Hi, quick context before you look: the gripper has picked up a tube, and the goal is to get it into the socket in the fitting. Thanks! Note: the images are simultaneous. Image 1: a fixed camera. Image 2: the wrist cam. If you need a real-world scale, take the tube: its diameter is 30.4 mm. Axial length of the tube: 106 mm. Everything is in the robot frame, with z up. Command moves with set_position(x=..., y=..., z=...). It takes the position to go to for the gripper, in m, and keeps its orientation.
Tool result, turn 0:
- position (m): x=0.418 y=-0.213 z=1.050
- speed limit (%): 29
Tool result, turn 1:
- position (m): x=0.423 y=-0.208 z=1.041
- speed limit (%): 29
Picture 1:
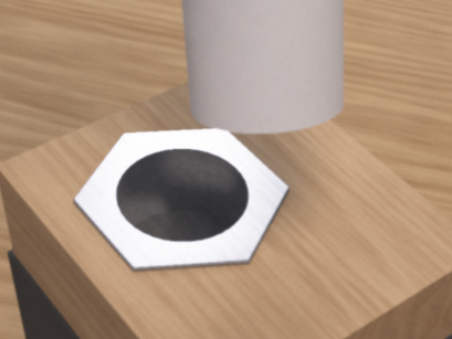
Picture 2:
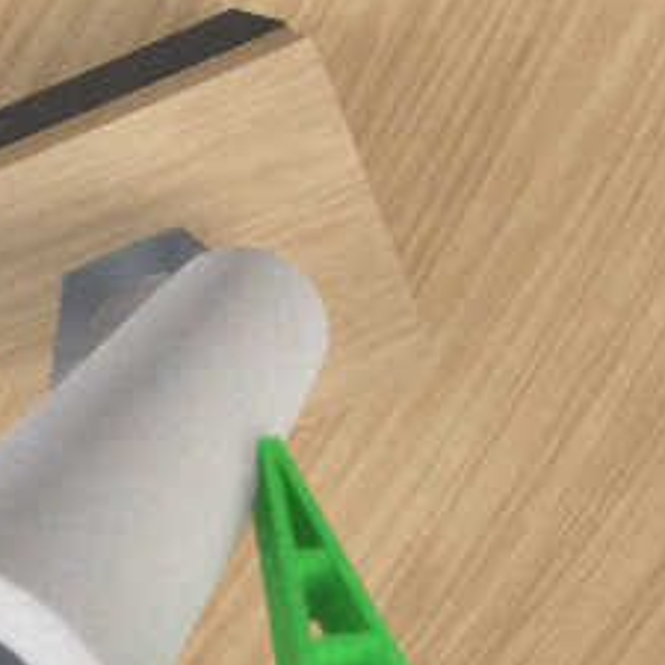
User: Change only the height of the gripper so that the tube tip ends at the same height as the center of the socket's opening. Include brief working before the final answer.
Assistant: Now at x=0.423 y=-0.208 z=1.041
Move by x=0.000 y=0.000 z=-0.033
x: 0.423 + 0.000 = 0.423
y: -0.208 + 0.000 = -0.208
z: 1.041 - 0.033 = 1.008
=> set_position(x=0.423, y=-0.208, z=1.008)

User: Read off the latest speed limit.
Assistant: 29%

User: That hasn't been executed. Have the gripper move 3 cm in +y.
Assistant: set_position(x=0.423, y=-0.178, z=1.041)

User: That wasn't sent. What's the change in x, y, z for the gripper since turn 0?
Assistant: x=0.005 y=0.005 z=-0.009
